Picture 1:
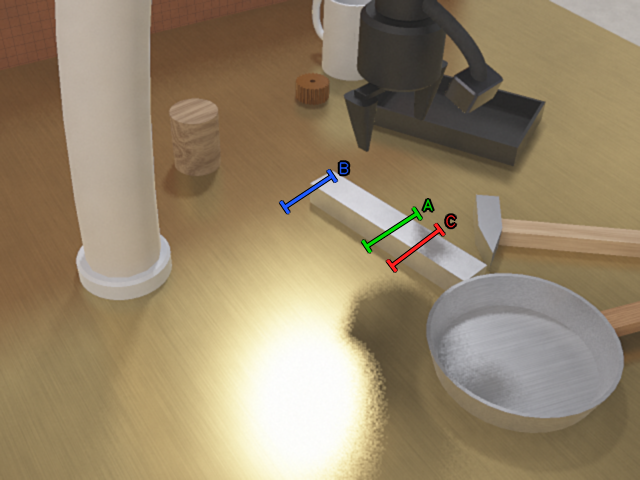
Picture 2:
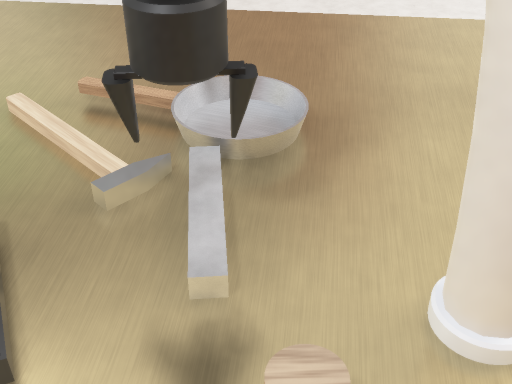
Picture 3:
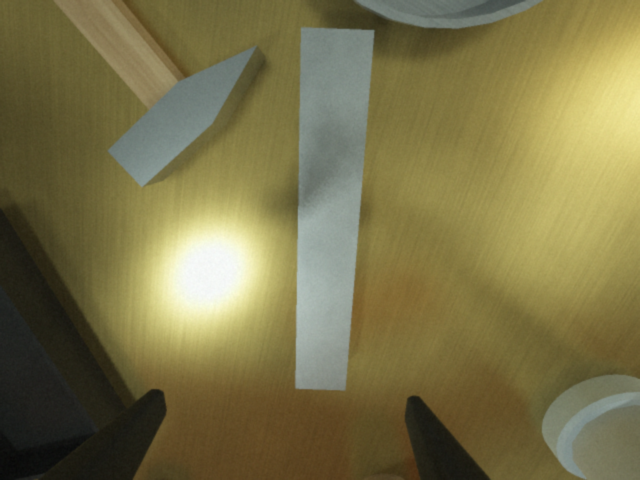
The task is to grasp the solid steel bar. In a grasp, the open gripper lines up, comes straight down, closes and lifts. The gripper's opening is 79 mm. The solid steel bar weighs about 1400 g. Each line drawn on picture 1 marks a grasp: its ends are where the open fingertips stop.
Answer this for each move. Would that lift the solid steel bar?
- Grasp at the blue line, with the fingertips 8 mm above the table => No
